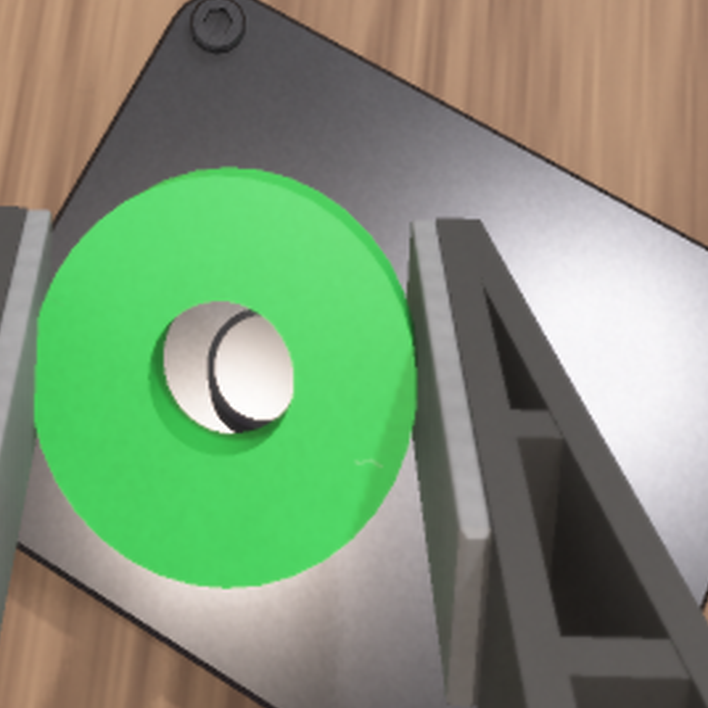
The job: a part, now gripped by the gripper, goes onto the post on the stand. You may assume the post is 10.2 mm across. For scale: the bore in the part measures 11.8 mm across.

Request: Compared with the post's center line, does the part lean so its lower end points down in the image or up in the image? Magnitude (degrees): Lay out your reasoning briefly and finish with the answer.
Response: Lower end at (232, 359)
10 mm back along its center line: (215, 386)
If it were straight, that would be at (233, 350)
The difference has a component of 34.9 px down in the image
At about 13.68 px/mm, that's 34.9 / 13.68 = 2.6 mm
Its back end leans asin(2.6 / 10) = 15° that way, so its lower end points up in the image
Answer: Up, 15 degrees
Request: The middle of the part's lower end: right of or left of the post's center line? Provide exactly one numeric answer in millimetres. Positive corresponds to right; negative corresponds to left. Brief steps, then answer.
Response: Lower end at (232, 359), post at (263, 366)
Gap along the axis ≈ 10.0 mm
Pushed straight on, it lands at (231, 366)
Its miss has a component of 31.4 px left
Scale that way ≈ 11.13 px/mm
Offset = 31.4 / 11.13 = 2.8 mm
Answer: -2.8
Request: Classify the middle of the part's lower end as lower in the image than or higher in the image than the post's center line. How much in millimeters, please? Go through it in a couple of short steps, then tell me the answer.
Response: Lower end at (232, 359), post at (263, 366)
Gap along the axis ≈ 10.0 mm
Pushed straight on, it lands at (231, 366)
Its miss has a component of 0.1 px down in the image
Scale that way ≈ 11.97 px/mm
Offset = 0.1 / 11.97 = 0.0 mm
Answer: 0.0 mm
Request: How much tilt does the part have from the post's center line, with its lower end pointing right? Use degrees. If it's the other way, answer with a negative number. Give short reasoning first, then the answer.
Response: Lower end at (232, 359)
10 mm back along its center line: (215, 386)
If it were straight, that would be at (233, 350)
The difference has a component of 17.3 px left
At about 12.71 px/mm, that's 17.3 / 12.71 = 1.4 mm
Its back end leans asin(1.4 / 10) = 8° that way, so its lower end points right
Answer: +8
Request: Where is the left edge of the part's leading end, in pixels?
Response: (51, 353)
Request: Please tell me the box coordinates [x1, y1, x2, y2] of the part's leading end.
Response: [52, 169, 417, 557]
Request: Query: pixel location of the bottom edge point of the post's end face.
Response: (263, 419)
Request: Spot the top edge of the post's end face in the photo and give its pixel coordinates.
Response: (263, 315)
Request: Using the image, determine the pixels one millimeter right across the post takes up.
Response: 11.1
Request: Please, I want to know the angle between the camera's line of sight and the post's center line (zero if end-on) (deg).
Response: 4 degrees
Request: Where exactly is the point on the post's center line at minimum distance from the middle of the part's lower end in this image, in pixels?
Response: (265, 359)
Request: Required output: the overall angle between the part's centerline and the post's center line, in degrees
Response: 17 degrees
